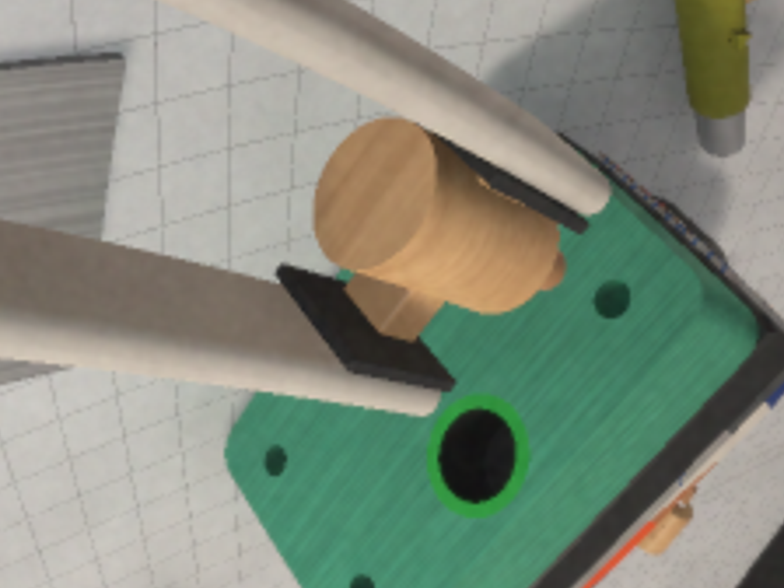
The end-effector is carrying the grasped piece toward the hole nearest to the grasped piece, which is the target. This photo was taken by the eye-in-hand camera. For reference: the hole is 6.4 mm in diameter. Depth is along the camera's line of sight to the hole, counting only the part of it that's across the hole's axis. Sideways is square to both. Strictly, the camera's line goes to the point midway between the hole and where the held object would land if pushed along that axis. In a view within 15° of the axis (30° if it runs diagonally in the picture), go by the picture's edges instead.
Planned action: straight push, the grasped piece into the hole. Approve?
Not yet. Move the grasped piece 5.9 mm further from the camera. Then push it straight in.

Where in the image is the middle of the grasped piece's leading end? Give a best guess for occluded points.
[547, 269]

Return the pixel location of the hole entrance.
[612, 299]

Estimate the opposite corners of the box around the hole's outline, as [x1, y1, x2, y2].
[593, 279, 630, 319]

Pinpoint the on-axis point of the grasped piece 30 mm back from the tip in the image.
[393, 201]

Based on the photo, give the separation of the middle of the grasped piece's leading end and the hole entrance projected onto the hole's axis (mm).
27.8 mm

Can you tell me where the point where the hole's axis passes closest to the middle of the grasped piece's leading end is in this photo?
[513, 253]

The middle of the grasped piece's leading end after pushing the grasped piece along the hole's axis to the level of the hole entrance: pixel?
[642, 314]

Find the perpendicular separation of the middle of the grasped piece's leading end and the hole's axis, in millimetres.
5.9 mm
